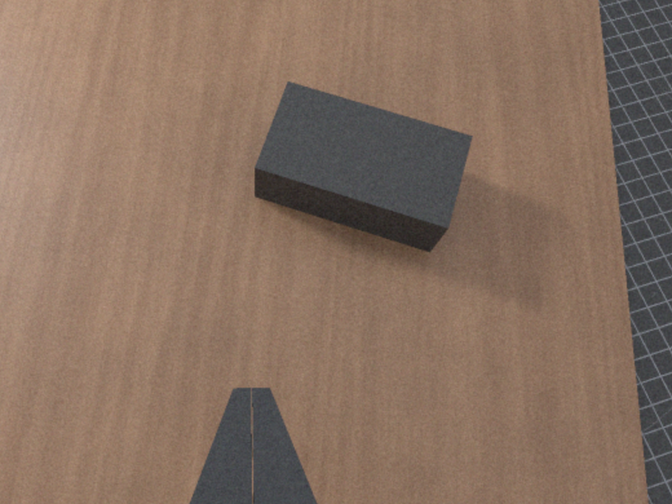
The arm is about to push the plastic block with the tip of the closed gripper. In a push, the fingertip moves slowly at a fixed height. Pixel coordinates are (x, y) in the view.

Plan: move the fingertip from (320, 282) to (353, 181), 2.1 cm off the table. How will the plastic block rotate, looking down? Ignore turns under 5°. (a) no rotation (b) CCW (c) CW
a
